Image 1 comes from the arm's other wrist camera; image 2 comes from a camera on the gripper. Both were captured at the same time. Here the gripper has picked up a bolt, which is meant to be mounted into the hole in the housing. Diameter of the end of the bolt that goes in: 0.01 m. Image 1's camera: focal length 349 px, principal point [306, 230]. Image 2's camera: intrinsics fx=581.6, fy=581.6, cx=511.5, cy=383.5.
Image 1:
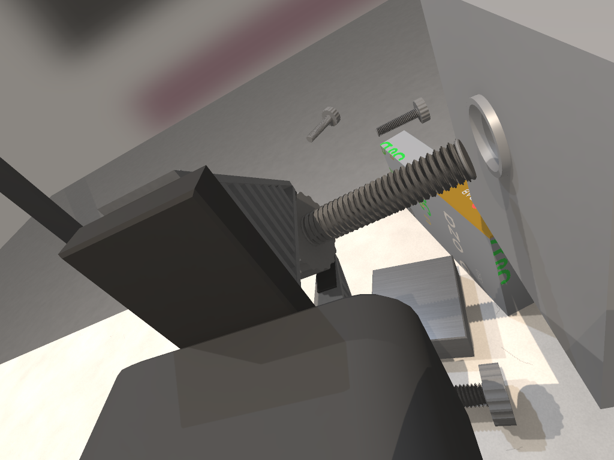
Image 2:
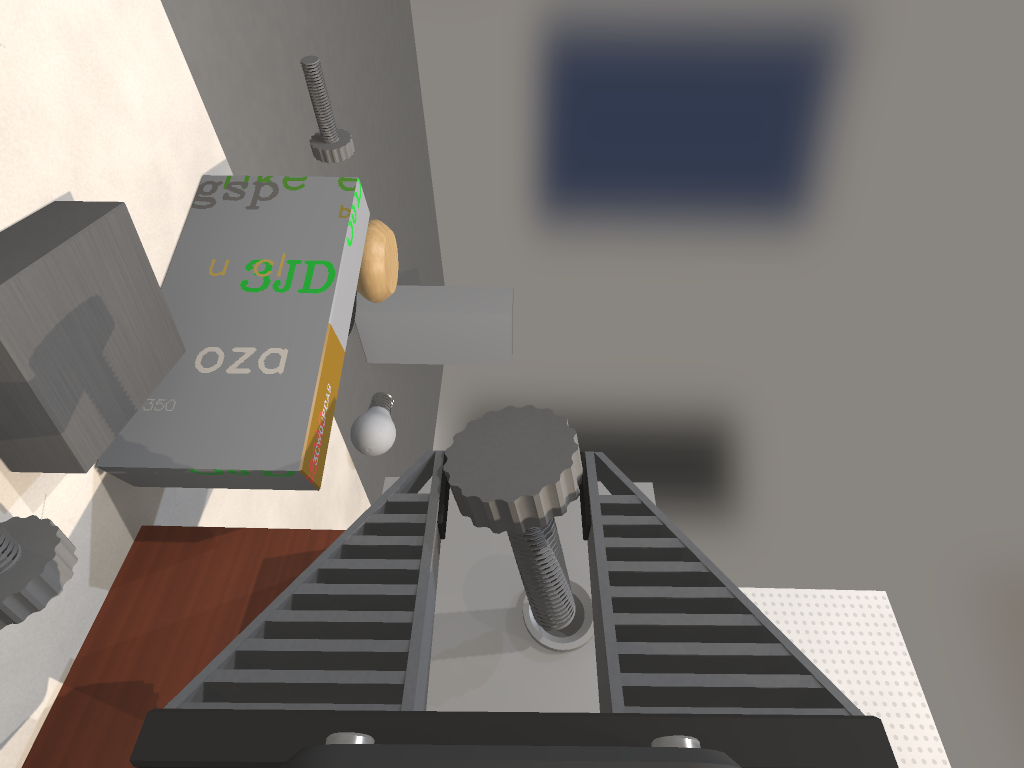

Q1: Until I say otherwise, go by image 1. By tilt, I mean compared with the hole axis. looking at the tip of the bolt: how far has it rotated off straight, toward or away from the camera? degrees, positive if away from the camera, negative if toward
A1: -15°

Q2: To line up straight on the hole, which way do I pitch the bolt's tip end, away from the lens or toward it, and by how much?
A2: Away from the lens, 15°

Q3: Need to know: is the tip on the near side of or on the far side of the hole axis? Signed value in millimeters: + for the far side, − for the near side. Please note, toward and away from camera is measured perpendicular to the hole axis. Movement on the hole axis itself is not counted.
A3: -0.6

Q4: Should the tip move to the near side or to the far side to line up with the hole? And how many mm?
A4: Far side, 0.6 mm
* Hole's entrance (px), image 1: [483, 138]
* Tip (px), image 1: [467, 158]
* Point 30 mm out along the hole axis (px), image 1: [351, 192]
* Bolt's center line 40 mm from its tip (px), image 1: [320, 225]
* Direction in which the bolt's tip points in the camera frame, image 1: [0.76, -0.36, -0.54]
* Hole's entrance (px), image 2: [561, 609]
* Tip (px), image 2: [554, 611]
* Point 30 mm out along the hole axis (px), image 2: [570, 551]
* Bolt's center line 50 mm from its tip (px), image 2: [511, 455]
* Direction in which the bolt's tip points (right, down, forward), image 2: [0.19, 0.78, 0.59]
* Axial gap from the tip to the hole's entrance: 4.2 mm
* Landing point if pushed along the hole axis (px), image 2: [553, 618]
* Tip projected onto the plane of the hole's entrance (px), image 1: [488, 150]
